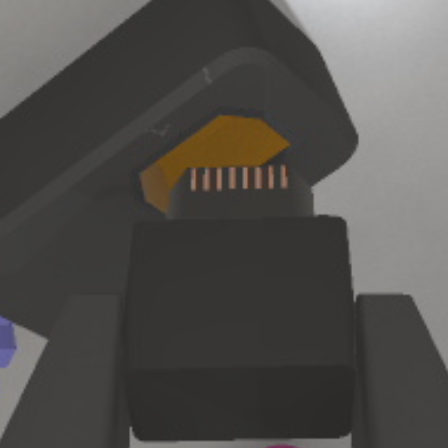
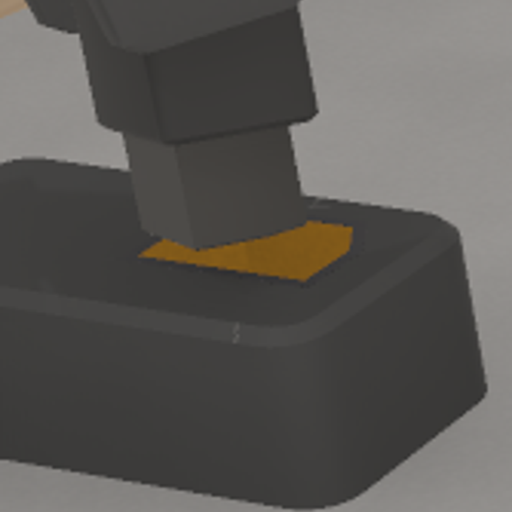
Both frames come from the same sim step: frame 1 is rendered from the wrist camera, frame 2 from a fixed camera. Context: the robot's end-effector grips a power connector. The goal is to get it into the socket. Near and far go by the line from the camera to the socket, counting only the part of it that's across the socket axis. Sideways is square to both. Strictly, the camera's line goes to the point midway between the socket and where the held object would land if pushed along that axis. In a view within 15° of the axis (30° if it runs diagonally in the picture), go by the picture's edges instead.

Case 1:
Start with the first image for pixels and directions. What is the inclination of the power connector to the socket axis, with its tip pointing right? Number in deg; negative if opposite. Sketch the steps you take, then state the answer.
Tip at (240, 196)
20 mm back along its center line: (240, 328)
If it were straight, that would be at (285, 330)
The difference has a component of 42.2 px left
At about 9.25 px/mm, that's 42.2 / 9.25 = 4.6 mm
Its rear end leans asin(4.6 / 20) = 13° that way, so its tip points right
Answer: +13
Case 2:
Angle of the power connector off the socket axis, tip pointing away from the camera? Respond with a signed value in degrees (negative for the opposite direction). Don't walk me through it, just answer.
+7
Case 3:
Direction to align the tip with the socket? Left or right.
left
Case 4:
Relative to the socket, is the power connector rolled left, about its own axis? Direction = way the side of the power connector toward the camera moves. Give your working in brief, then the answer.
Across its tip, its midline runs from (168, 198) to (312, 194)
Matched to the socket, that would run from (184, 226) to (299, 164)
So it's rolled about 35° right
Answer: no
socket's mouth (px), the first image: (207, 164)
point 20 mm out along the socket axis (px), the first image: (248, 295)
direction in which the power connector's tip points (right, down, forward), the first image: [0.00, -0.69, 0.73]
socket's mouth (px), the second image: (258, 243)
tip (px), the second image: (228, 230)
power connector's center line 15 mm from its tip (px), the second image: (195, 61)
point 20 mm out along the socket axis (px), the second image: (215, 34)
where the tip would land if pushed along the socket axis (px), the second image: (235, 264)
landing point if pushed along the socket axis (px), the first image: (233, 176)
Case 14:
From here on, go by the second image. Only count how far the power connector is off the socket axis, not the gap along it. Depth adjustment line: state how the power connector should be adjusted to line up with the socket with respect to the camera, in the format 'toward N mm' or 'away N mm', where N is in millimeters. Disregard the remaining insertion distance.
away 3.8 mm
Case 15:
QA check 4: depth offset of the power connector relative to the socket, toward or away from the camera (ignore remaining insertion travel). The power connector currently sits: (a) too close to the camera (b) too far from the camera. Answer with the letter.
a
